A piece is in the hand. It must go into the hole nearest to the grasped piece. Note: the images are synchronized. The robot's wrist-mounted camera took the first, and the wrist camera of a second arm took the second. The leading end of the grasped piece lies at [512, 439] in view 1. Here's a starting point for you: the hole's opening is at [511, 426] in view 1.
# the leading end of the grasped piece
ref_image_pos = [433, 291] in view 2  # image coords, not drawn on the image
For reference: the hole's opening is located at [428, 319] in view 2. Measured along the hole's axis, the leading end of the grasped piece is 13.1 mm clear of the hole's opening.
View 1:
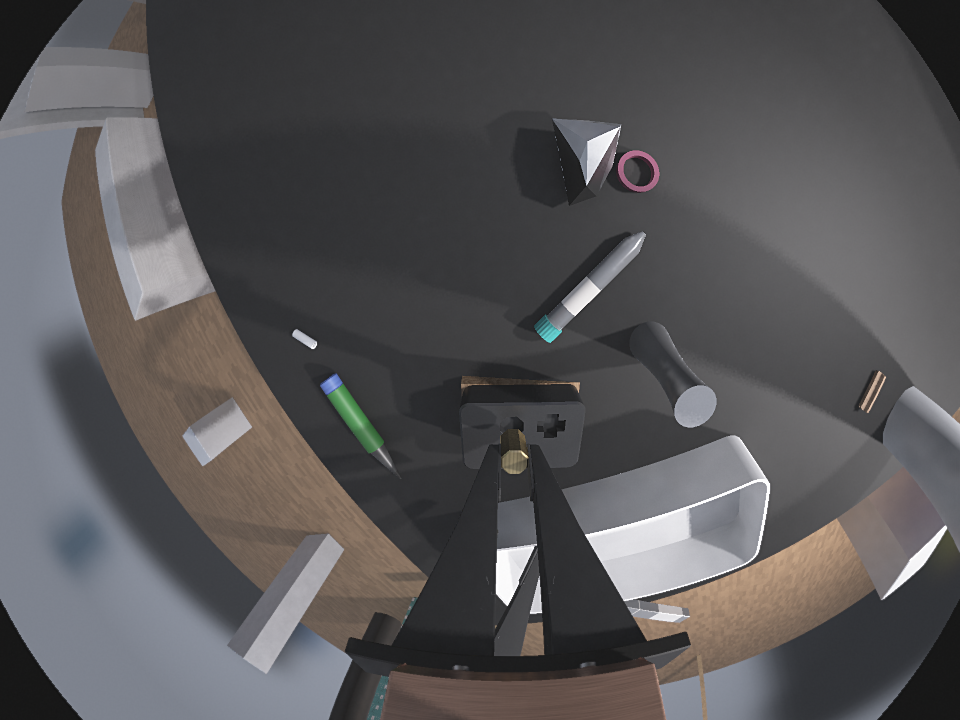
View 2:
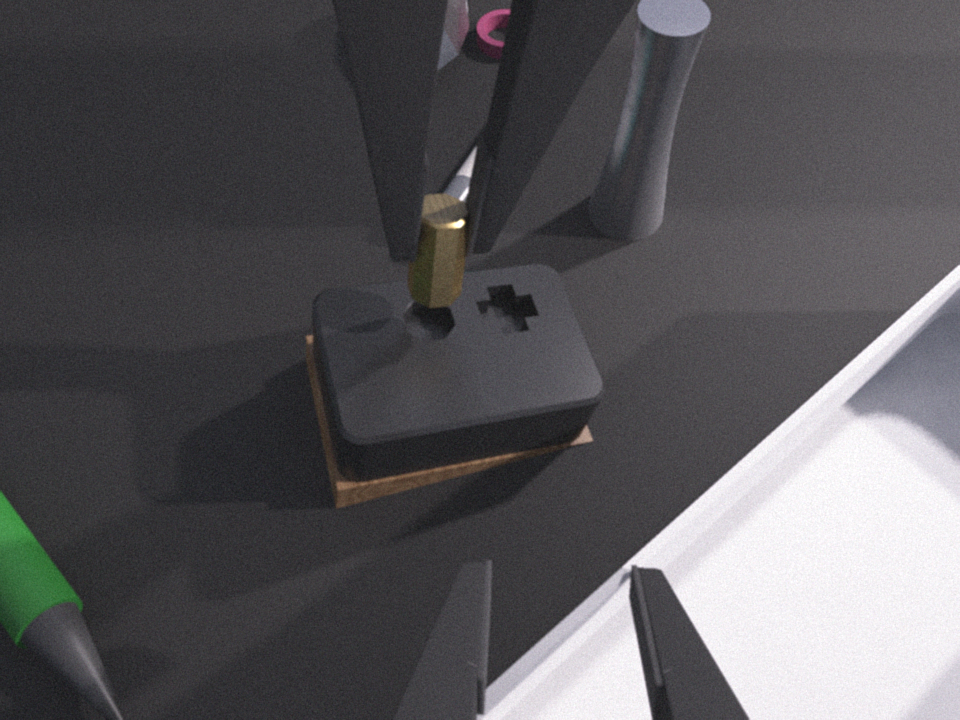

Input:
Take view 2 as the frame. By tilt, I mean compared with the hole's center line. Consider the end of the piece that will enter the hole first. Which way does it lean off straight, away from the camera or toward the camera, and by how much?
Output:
Toward the camera, 10°

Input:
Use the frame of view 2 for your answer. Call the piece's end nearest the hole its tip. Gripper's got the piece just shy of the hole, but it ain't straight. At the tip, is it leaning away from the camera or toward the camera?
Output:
Toward

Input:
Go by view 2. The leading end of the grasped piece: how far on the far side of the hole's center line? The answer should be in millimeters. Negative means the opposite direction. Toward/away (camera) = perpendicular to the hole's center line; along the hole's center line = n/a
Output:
0.0

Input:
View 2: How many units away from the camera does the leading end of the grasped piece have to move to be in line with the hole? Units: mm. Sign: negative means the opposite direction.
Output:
0.0

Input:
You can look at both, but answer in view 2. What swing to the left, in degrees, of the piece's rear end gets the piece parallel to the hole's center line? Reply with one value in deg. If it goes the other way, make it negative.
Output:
-4
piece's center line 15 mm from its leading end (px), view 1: [513, 451]
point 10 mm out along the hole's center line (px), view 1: [512, 436]
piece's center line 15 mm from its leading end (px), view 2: [438, 249]
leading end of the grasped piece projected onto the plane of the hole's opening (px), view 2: [428, 319]
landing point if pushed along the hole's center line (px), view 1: [511, 426]
